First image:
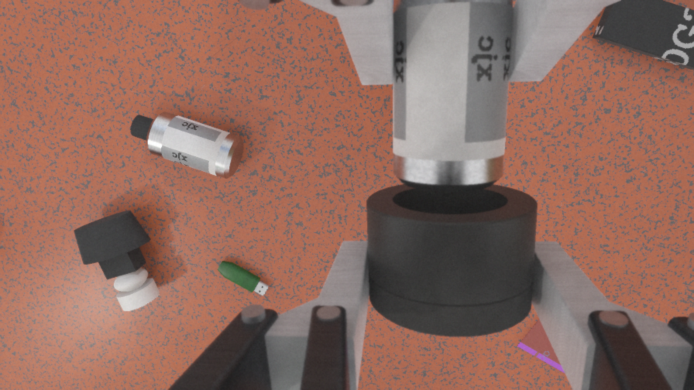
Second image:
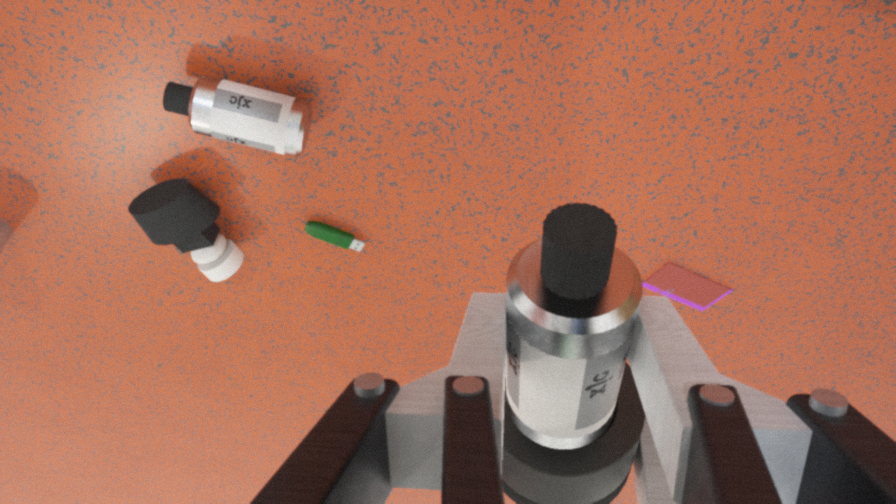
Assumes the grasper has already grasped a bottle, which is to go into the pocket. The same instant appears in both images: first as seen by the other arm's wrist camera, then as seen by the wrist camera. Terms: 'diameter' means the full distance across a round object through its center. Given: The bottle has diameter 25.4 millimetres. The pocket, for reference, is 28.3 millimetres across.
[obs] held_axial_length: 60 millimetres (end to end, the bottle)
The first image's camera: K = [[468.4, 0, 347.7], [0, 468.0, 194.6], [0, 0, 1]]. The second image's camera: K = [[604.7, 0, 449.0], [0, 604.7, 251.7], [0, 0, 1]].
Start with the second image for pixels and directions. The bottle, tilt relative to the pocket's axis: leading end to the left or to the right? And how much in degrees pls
1.0 degrees left

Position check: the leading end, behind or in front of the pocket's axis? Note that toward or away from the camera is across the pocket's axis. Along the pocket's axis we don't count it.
in front

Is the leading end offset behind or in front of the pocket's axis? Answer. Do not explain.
in front

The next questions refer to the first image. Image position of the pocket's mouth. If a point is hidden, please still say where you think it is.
[448, 198]

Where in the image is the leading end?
[446, 181]

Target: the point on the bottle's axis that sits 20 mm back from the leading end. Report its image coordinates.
[449, 95]

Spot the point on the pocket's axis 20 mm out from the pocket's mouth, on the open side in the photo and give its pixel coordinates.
[449, 118]

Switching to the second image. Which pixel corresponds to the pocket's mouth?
[561, 396]

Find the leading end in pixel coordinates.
[558, 403]

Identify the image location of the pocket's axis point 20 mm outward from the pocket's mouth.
[565, 351]

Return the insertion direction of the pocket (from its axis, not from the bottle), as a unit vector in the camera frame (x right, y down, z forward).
[0.09, 0.69, 0.72]

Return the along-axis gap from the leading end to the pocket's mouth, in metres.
0.006

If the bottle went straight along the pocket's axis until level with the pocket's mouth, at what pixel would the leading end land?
[557, 415]

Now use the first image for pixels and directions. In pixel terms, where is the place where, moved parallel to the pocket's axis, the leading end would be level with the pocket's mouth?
[446, 203]

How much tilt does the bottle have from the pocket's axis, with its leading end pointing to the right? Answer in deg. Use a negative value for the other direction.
-1.0

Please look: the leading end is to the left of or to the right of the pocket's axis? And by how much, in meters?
0.001 m left

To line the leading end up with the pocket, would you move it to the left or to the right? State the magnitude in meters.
0.001 m right
